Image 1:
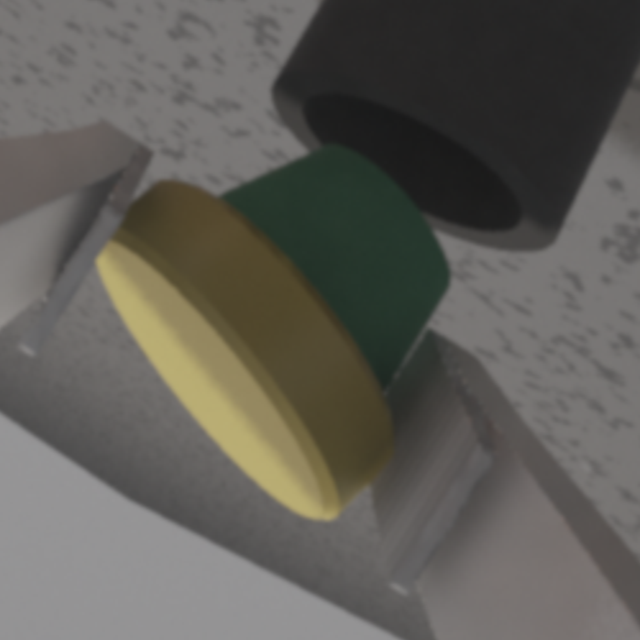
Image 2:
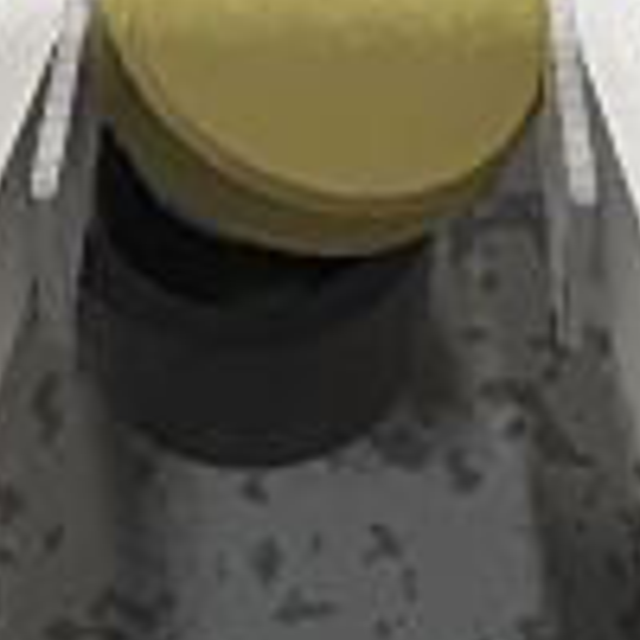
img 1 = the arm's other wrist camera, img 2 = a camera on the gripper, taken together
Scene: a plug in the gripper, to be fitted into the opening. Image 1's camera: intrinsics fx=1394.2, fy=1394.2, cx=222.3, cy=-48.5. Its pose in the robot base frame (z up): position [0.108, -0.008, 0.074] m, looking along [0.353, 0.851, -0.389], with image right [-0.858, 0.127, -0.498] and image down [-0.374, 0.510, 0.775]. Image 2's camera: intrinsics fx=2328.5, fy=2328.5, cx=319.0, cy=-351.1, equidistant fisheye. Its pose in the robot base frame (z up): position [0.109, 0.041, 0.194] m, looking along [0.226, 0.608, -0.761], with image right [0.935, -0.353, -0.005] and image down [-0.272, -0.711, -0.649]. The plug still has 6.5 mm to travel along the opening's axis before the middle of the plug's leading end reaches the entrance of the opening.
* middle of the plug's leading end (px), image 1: (381, 219)
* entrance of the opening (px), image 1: (409, 164)
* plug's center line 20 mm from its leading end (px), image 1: (231, 352)
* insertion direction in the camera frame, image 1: [0.50, -0.77, 0.39]
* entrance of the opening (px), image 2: (242, 171)
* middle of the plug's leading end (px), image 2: (237, 132)
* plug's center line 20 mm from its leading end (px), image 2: (321, 13)
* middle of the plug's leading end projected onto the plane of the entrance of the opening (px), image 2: (240, 171)
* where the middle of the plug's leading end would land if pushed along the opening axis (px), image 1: (410, 165)
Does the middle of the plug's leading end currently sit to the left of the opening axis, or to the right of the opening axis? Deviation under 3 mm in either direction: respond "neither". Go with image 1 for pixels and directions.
neither
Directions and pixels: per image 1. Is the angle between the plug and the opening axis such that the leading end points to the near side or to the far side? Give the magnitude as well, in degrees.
far side, 5°
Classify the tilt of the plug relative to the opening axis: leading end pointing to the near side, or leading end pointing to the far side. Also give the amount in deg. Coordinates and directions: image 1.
far side, 5°
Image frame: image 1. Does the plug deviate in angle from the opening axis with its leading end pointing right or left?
right
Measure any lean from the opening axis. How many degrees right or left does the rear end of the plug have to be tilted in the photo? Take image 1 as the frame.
19° right.
